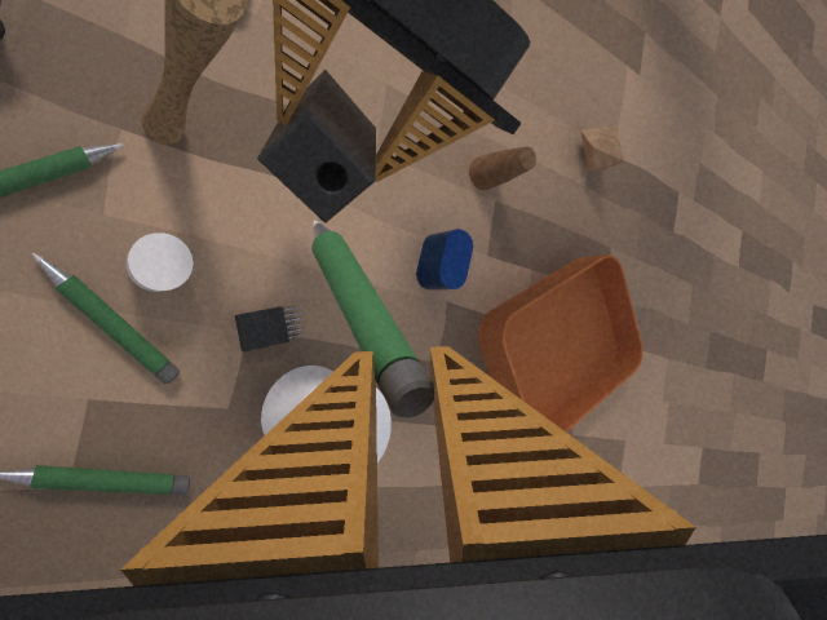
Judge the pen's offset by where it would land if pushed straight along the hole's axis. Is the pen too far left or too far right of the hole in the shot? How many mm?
Left, 2.6 mm

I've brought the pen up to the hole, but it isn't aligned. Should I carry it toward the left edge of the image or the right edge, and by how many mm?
The right edge, 2.6 mm

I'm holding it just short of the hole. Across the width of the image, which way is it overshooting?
To the left.

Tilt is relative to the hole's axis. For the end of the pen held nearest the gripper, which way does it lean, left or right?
right

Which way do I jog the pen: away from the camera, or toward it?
toward
